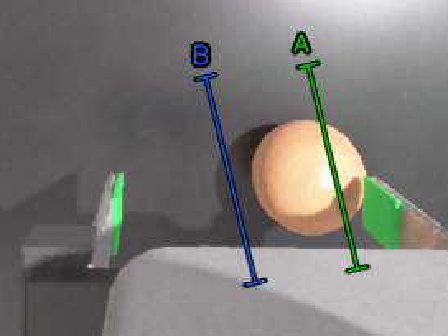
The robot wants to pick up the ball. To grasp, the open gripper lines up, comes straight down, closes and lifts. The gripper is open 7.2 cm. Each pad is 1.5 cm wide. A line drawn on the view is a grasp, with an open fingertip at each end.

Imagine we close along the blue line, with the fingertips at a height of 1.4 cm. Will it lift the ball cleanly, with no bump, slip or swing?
No.
